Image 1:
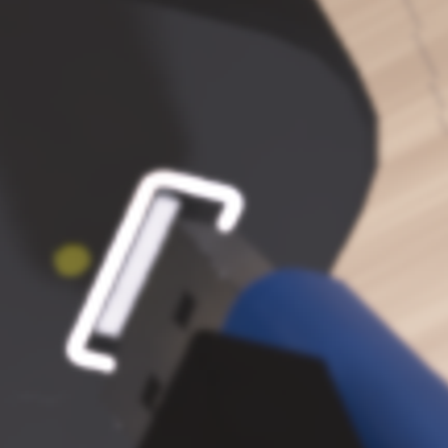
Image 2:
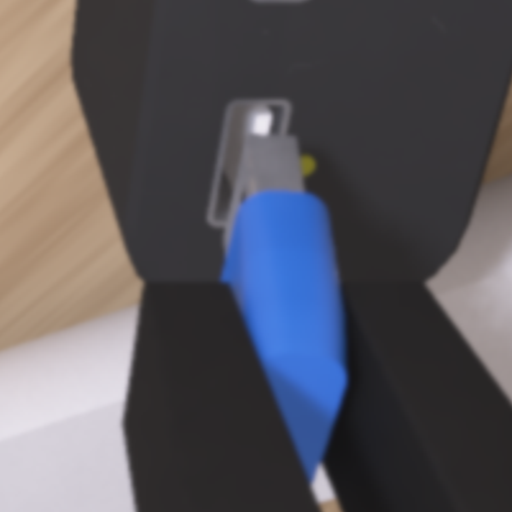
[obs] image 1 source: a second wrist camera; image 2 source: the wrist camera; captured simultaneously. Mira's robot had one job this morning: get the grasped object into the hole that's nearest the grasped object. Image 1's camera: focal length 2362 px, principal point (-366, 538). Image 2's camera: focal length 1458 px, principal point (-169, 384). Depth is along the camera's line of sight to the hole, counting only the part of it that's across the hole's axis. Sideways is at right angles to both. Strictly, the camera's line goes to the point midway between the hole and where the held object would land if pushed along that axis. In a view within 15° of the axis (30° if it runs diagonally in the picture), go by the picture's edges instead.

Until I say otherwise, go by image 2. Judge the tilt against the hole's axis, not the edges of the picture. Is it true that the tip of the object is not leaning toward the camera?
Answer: No
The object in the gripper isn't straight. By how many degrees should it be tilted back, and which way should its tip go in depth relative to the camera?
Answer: 2°, tip away from the camera
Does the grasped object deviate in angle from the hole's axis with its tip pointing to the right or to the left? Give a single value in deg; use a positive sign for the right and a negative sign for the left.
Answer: +11
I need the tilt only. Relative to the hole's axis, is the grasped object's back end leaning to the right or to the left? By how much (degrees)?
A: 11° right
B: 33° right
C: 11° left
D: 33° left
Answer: C
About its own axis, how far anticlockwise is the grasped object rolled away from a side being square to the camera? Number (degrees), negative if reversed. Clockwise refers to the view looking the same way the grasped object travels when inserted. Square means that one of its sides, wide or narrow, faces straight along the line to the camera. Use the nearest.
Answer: -15
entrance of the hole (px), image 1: (152, 277)
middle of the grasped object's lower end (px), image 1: (166, 314)
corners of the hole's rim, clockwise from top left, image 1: (155, 180), (232, 199), (150, 369), (76, 352)
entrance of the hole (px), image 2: (248, 164)
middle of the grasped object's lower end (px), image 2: (259, 187)
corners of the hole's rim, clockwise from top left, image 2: (233, 104), (285, 104), (262, 221), (212, 221)
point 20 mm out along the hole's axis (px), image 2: (302, 277)
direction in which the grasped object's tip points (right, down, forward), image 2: [0.15, -0.68, 0.72]
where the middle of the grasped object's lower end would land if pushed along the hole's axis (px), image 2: (248, 165)
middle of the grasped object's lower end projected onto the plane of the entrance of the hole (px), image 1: (152, 276)
